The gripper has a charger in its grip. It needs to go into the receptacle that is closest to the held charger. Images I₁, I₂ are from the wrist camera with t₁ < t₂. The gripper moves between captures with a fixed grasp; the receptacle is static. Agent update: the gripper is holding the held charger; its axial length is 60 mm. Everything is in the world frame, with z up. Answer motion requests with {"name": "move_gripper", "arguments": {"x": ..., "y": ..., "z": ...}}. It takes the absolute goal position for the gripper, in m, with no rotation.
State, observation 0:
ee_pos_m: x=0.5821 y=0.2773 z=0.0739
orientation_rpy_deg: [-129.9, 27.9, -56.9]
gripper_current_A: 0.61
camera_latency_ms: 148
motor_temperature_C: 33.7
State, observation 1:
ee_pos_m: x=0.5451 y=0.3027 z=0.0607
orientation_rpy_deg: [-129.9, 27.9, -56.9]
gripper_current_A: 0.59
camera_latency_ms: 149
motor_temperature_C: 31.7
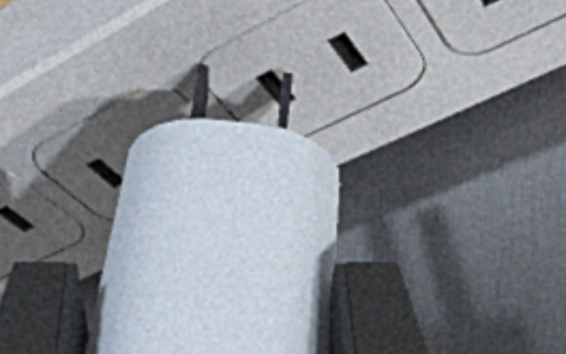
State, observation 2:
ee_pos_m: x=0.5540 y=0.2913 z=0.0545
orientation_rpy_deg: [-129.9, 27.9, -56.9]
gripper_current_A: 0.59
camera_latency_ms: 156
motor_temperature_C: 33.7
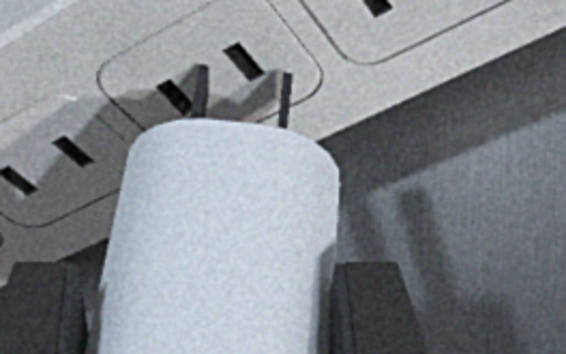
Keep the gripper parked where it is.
{"name": "move_gripper", "arguments": {"x": 0.5540, "y": 0.2913, "z": 0.0545}}
